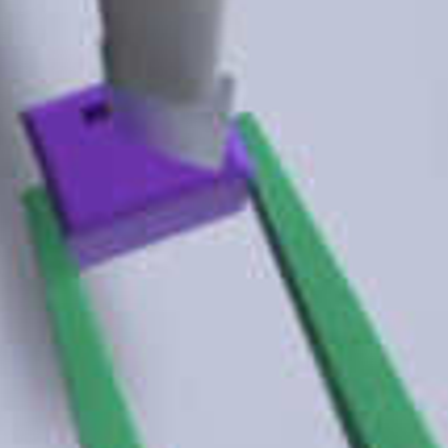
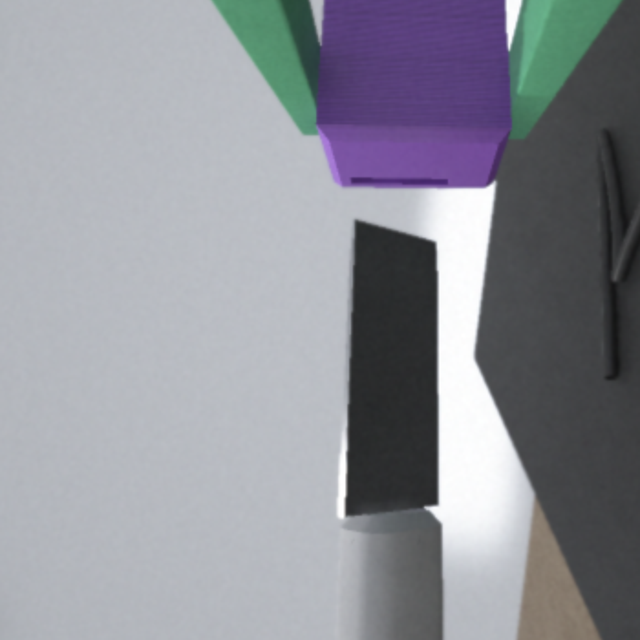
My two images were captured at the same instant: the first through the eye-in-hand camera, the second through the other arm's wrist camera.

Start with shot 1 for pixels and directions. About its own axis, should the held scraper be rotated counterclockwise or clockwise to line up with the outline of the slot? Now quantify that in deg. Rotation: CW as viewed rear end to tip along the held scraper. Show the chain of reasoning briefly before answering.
Across its tip, its midline runs from [114, 136] to [220, 171]
Matched to the slot, that would run from [115, 172] to [219, 135]
So it's rolled about 39° clockwise
Answer: Counterclockwise, 39°
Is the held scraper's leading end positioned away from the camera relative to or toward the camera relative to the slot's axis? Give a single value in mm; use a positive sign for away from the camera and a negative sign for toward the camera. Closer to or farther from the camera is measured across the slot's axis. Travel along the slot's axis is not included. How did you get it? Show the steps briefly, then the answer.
Shot 1: tip at [167, 153], slot at [136, 98]
Shot 2: tip at [397, 231], slot at [399, 181]
Let g be the gap along the axis, d the offset away from shot 1's camera, and s the offset to the right in shot 1
s ≈ 4.8 mm
In shot 1 it looks -9.5 mm out along the axis: 0.31 g + 0.95 d - 0.03 s = -9.5
In shot 2 it looks 8.7 mm out along the axis: 0.92 g + 0.38 d - 0.11 s = 8.7
Solving: g = 16.3 mm, d = -15.2 mm
Answer: -15.2
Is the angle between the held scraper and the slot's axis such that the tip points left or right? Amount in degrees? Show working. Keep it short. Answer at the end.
Tip at [167, 153]
50 mm back along its center line: [166, 48]
If it were straight, that would be at [166, 48]
The difference has a component of 0.0 px left
At about 7.83 px/mm, that's 0.0 / 7.83 = 0.0 mm
Its rear end leans asin(0.0 / 50) = 0° that way
Answer: 0°
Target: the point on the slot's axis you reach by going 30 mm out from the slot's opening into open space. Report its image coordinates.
[132, 39]
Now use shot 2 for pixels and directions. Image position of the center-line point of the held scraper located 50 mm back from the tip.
[391, 542]
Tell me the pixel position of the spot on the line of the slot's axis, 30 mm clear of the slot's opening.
[397, 322]
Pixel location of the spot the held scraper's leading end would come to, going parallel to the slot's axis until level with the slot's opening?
[398, 146]
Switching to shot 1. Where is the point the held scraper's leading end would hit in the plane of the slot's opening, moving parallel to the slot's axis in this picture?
[167, 179]
